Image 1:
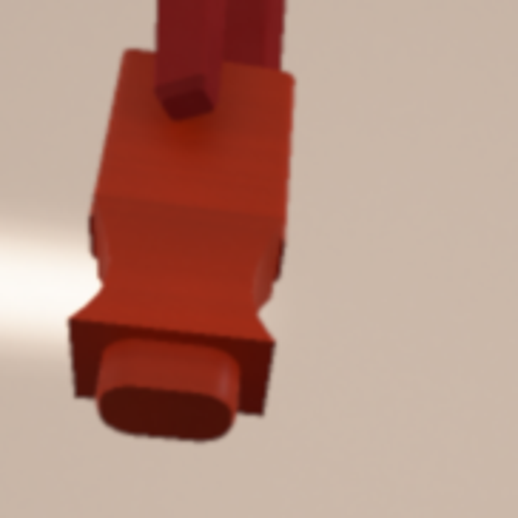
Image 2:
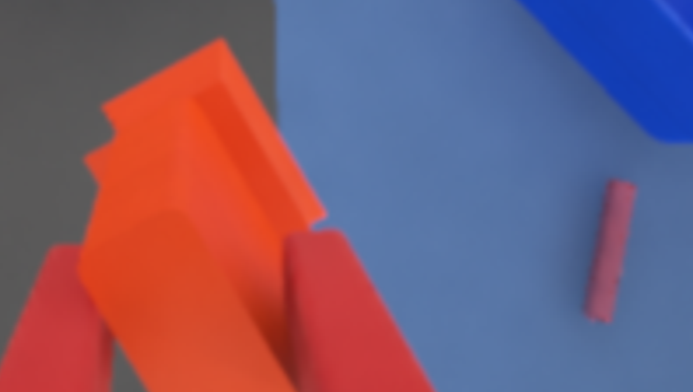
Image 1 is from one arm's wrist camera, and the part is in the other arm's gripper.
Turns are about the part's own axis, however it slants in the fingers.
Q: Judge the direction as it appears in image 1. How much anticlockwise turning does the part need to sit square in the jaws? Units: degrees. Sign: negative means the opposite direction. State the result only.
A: 27
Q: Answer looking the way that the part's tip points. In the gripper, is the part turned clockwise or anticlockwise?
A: Anticlockwise
